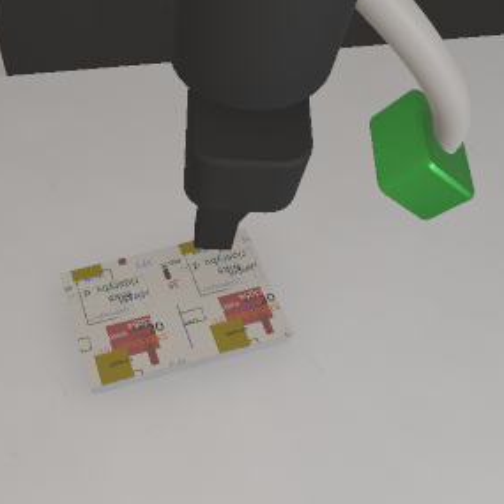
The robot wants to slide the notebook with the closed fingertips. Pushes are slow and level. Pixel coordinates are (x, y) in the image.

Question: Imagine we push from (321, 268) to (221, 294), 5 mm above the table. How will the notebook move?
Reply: It slides along with almost no turn.
